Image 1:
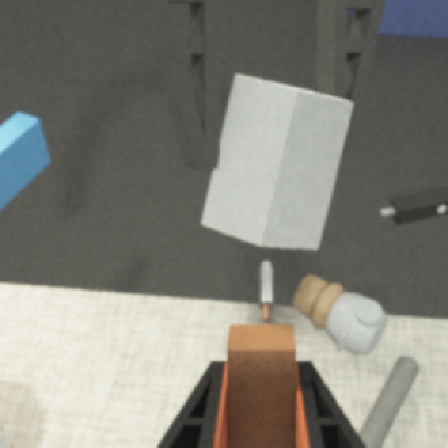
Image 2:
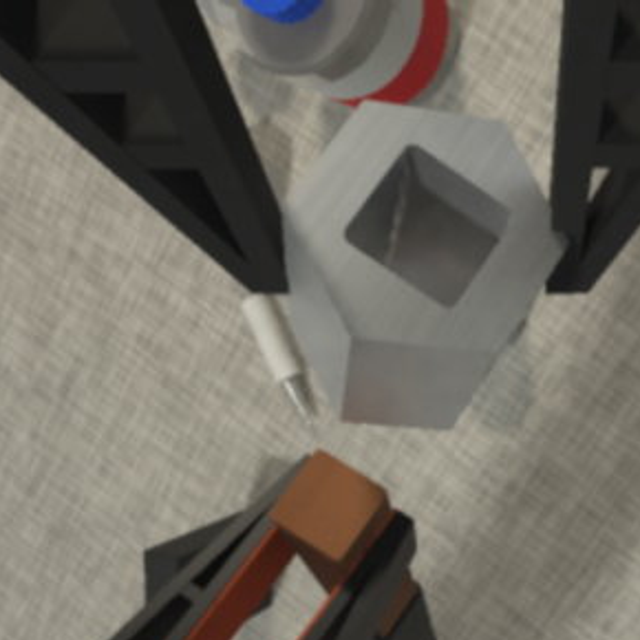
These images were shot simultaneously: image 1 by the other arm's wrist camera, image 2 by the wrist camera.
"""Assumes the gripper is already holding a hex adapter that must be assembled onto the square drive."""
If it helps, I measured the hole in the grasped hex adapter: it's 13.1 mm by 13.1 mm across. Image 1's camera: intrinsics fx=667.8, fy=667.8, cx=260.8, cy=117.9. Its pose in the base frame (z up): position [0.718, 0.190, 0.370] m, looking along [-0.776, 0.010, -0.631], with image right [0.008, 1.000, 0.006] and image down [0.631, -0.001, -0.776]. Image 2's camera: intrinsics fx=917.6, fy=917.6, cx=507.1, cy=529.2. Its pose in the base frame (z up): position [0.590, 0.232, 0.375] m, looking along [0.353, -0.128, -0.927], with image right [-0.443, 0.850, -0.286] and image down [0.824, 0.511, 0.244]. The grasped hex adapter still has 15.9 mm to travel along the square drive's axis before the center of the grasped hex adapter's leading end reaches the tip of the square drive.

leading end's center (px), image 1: (258, 228)
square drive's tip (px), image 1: (261, 336)
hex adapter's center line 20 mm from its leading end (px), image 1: (279, 141)
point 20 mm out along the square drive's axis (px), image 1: (261, 232)
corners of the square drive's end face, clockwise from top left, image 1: (229, 324), (293, 324), (296, 349), (226, 349)
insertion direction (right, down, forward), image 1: [0.00, 1.00, 0.06]
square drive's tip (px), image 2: (328, 503)
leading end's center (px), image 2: (400, 336)
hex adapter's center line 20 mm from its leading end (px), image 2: (416, 274)
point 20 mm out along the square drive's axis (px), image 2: (302, 452)
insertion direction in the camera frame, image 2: [-0.03, 0.29, 0.96]
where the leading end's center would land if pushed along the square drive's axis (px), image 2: (408, 387)
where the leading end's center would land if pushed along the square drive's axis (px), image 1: (258, 299)

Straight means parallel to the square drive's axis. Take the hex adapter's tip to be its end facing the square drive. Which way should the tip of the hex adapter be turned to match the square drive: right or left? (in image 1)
Right

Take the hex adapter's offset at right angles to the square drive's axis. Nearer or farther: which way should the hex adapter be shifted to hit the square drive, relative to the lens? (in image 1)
Nearer

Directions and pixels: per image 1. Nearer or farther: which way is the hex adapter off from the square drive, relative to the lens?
Farther

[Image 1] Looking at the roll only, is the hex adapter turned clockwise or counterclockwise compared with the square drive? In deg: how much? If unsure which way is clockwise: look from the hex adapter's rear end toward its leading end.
counterclockwise, 1.8 degrees

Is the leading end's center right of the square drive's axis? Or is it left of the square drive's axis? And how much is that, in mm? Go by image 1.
left, 0.5 mm

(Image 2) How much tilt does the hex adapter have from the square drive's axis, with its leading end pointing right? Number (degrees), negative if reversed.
-7.4

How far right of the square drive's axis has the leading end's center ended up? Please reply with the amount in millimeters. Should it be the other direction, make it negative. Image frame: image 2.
+16.3

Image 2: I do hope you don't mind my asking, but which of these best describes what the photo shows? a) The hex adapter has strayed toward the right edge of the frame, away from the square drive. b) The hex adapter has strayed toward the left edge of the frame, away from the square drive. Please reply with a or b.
a
